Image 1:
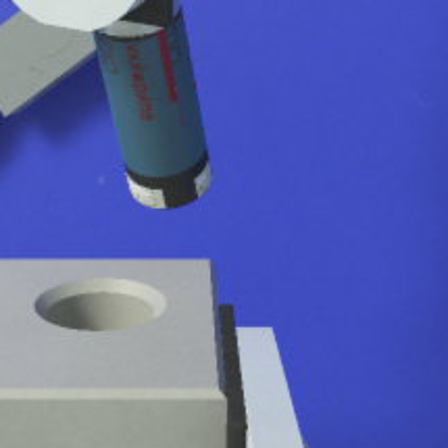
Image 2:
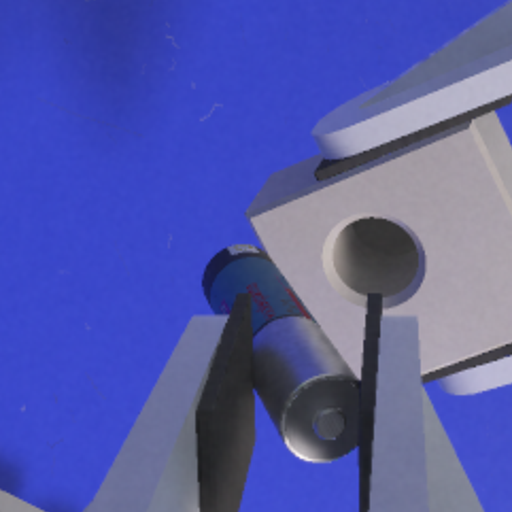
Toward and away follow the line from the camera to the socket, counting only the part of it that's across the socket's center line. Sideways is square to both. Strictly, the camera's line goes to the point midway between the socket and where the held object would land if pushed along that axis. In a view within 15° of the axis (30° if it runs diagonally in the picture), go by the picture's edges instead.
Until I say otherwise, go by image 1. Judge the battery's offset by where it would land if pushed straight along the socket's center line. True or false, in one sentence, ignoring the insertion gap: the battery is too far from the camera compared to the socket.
True, it is too far from the camera.
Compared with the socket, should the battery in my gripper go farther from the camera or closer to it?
It should go closer to the camera.
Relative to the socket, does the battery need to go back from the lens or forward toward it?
Forward toward the lens, 15.2 mm.
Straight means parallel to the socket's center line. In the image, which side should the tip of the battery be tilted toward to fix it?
Left
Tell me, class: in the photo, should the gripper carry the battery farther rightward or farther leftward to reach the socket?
It should carry it farther leftward.
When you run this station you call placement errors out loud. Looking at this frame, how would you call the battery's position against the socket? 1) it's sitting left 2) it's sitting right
2
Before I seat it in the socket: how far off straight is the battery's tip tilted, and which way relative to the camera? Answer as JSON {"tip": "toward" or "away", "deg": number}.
{"tip": "away", "deg": 26}
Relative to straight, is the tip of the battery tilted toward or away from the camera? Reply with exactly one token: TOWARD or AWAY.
AWAY
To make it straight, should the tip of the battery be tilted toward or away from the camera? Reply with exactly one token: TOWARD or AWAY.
TOWARD
